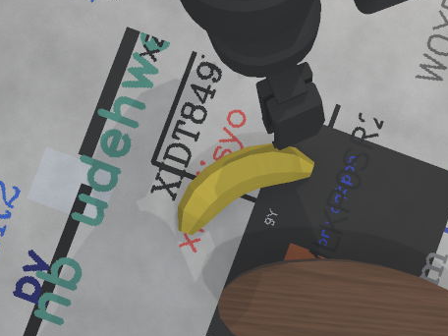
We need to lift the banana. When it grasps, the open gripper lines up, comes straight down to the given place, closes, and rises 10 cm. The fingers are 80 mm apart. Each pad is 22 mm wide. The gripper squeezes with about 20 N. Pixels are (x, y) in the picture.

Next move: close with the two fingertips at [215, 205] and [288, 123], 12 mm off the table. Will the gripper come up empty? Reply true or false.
true
